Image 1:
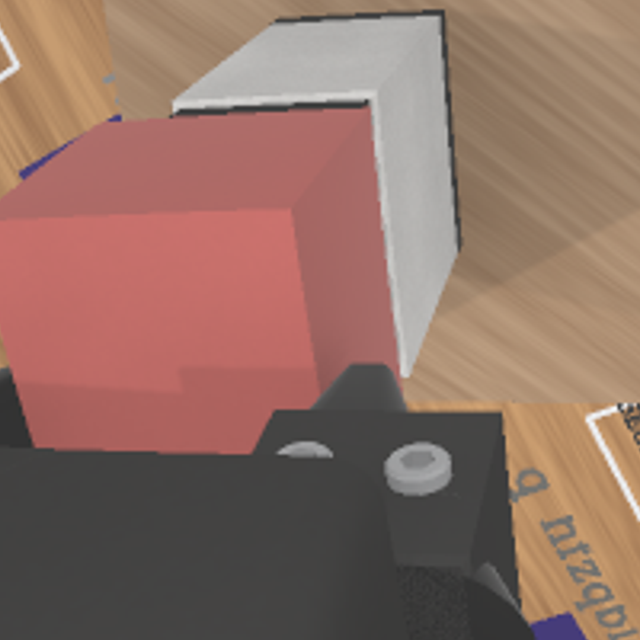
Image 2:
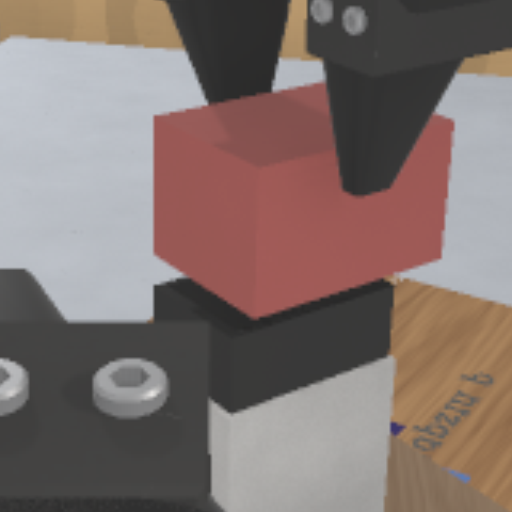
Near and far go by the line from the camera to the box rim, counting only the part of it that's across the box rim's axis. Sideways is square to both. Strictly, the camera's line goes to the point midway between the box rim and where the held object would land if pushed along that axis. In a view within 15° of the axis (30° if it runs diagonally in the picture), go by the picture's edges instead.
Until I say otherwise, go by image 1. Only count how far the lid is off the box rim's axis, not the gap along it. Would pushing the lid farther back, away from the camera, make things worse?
No
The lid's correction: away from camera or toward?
Away from the camera.
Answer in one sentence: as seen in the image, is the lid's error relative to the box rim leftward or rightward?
Its error is rightward.
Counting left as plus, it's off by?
-0.8 mm
